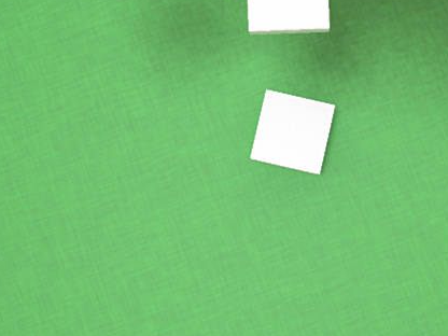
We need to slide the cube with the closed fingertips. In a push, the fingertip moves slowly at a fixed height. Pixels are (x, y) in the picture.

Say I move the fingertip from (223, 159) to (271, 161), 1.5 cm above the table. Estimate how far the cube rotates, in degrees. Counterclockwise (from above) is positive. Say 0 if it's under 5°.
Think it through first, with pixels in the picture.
In the picture, it goes mostly right.
The center of mass is at (293, 134).
The push's line passes below the center of mass.
Pushing right, below the center of mass, turns it counterclockwise.
Answer: 16
